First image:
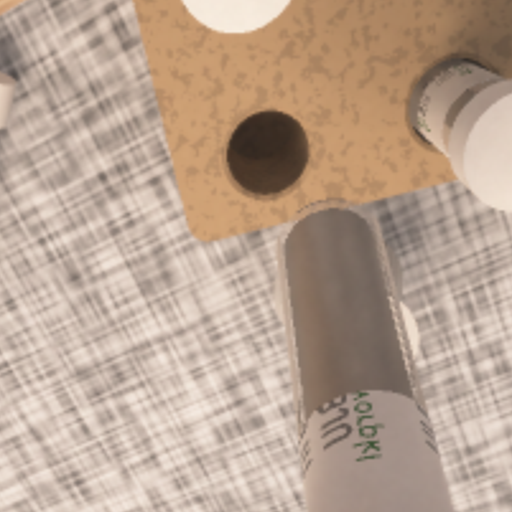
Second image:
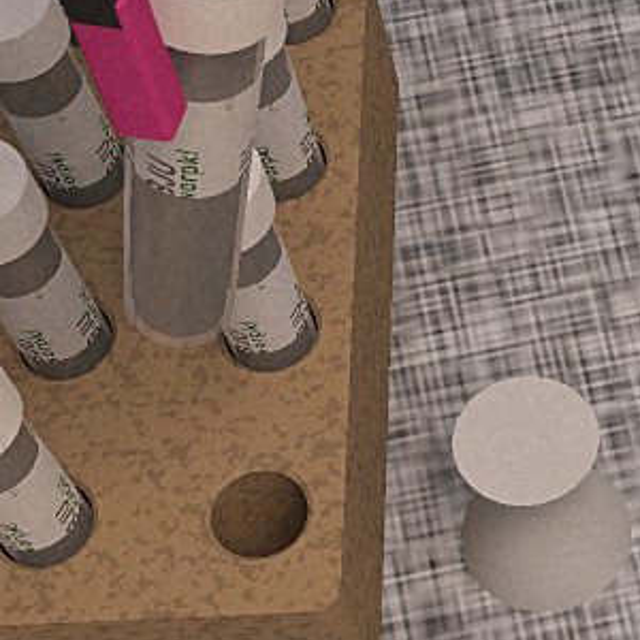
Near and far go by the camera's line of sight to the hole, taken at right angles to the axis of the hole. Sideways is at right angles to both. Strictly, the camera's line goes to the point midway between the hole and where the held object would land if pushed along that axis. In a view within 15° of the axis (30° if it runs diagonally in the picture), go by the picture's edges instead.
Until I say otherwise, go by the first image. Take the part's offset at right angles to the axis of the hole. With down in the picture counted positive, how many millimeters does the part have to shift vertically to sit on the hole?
-1.1 mm

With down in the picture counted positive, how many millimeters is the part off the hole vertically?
1.1 mm

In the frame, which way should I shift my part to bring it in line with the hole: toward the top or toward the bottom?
top

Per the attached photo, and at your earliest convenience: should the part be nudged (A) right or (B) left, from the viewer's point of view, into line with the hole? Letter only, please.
B

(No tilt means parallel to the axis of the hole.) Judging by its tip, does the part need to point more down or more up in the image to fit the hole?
down

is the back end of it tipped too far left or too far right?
right
